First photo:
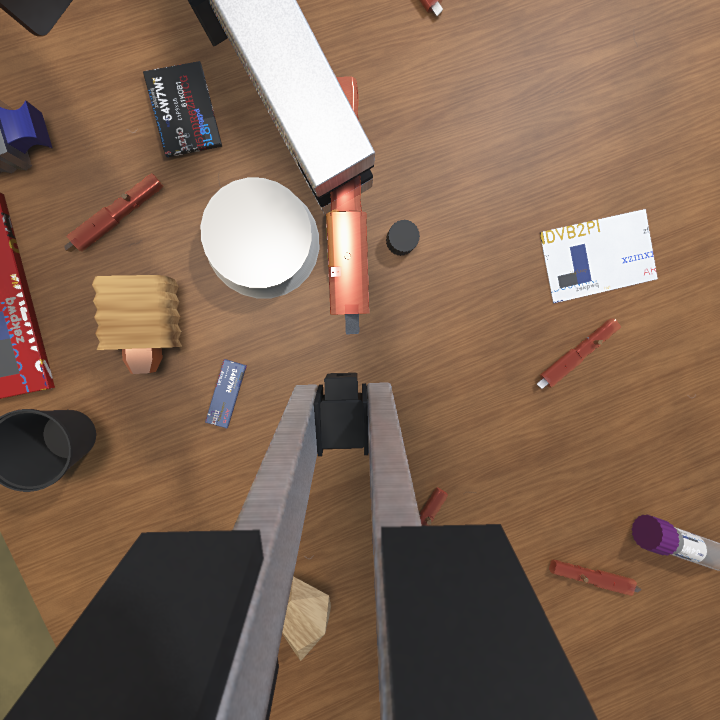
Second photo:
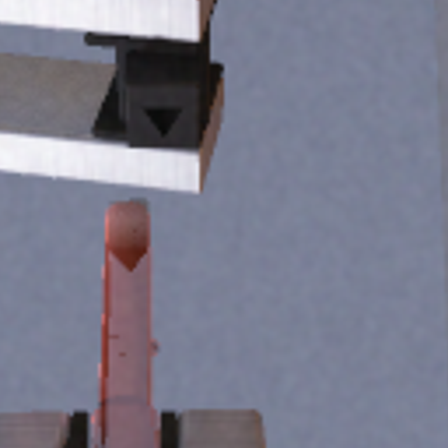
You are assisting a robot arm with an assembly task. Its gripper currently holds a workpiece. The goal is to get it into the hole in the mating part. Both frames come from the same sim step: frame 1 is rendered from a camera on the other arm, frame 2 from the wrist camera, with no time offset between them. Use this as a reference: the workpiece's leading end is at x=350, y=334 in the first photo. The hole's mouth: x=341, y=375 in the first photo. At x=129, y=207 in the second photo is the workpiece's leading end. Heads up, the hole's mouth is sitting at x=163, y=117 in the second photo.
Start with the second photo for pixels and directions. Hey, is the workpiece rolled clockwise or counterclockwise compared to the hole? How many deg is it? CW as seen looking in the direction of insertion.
0 degrees
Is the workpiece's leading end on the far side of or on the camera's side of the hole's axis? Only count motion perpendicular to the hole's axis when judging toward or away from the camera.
Far side
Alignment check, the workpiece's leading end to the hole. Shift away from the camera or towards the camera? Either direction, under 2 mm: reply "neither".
Towards
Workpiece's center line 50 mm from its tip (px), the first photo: x=344, y=174
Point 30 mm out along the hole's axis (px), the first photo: x=338, y=286
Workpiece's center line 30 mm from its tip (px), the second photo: x=127, y=380
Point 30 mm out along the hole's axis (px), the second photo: x=161, y=270
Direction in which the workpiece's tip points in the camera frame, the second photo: [-0.02, -0.70, 0.71]
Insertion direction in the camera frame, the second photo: [0.00, -0.71, 0.71]
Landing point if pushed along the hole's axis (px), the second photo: x=132, y=140
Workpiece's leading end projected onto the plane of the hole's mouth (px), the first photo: x=351, y=376
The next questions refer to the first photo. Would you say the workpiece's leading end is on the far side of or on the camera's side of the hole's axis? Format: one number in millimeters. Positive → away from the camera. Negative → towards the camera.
-4.5
